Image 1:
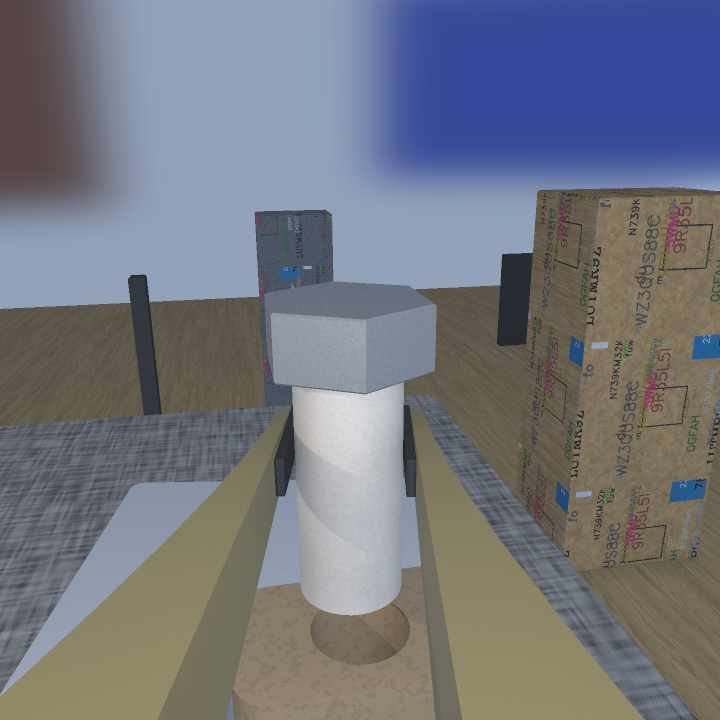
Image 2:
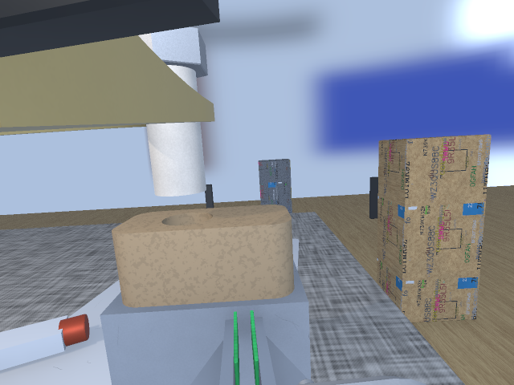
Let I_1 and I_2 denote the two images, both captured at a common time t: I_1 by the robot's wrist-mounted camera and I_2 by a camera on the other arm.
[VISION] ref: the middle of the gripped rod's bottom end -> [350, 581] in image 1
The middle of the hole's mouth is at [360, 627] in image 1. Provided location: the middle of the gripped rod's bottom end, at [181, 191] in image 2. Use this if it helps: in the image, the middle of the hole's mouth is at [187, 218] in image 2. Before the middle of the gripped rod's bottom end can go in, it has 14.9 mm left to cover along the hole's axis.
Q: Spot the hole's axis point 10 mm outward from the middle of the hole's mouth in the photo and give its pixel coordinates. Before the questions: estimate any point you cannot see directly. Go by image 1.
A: [359, 596]
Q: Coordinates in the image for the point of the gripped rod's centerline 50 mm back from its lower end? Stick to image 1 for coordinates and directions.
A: [348, 407]
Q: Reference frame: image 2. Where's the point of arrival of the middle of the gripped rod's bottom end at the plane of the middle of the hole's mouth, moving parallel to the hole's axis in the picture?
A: [184, 218]
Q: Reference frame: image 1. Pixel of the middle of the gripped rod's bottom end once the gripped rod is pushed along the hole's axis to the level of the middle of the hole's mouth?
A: [351, 626]
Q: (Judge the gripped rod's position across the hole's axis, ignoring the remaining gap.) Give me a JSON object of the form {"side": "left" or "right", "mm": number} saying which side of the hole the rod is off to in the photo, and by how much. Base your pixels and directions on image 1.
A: {"side": "left", "mm": 2.4}
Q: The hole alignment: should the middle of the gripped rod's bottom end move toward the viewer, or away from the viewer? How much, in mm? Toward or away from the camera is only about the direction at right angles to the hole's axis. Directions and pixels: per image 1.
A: Toward, 0.3 mm
